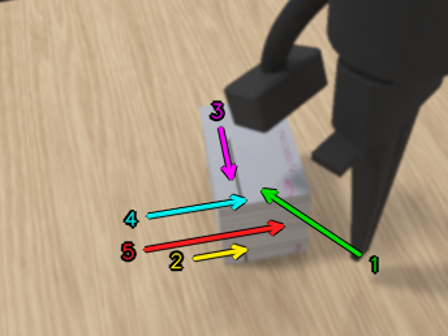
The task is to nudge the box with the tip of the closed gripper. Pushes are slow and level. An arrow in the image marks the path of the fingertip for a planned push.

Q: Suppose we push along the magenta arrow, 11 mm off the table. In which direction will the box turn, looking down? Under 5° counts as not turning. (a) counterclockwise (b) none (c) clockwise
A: a
